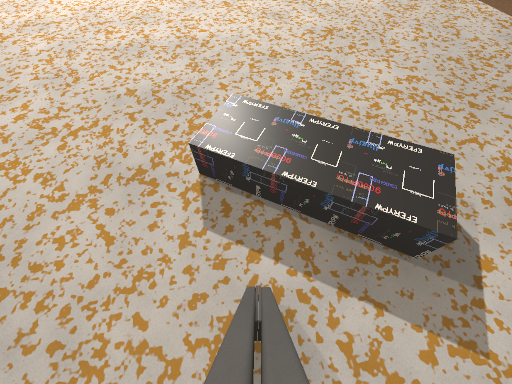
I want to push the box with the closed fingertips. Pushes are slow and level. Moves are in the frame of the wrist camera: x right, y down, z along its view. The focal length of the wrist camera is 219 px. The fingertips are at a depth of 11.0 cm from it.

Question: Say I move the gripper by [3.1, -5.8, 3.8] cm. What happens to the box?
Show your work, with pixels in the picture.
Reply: The push goes from [258, 293] to [304, 180].
In the picture, it goes mostly up.
The center of mass is at [312, 165]. Projected to the push's height, it's at [310, 171].
The push's line passes through the center of mass.
Pushing up, through the center of mass, slides it with almost no turn.
Answer: It slides along with almost no turn.
